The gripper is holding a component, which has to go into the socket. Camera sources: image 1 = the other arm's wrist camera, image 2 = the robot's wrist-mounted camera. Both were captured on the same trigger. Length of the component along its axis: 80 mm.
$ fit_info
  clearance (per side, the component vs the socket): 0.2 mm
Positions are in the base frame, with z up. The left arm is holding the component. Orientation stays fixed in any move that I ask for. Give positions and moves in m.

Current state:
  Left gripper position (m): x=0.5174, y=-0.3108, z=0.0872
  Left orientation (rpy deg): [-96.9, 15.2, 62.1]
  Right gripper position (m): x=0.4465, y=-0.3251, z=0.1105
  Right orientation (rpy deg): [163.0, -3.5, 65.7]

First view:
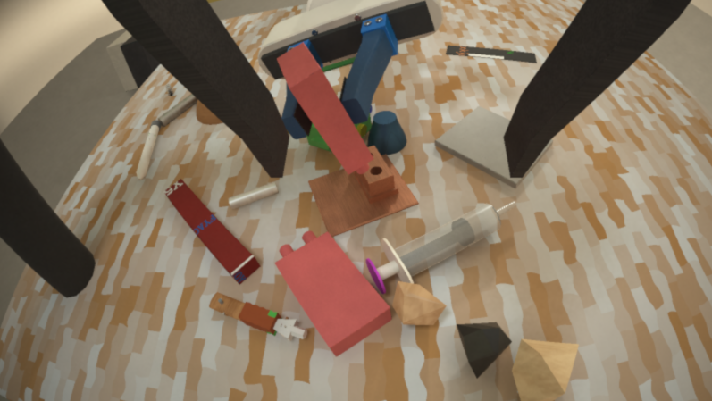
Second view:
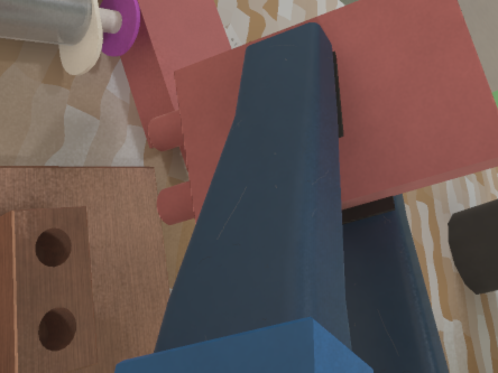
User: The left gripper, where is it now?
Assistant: x=0.5174, y=-0.3108, z=0.0872
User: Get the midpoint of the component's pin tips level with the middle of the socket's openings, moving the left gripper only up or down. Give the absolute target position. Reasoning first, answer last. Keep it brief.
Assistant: Now at x=0.5174, y=-0.3108, z=0.0872
Move by x=0.0000, y=0.0000, z=-0.0250
x: 0.5174 + 0.0000 = 0.5174
y: -0.3108 + 0.0000 = -0.3108
z: 0.0872 - 0.0250 = 0.0622
Answer: x=0.5174, y=-0.3108, z=0.0622
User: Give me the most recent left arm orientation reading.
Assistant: [-96.9, 15.2, 62.1]
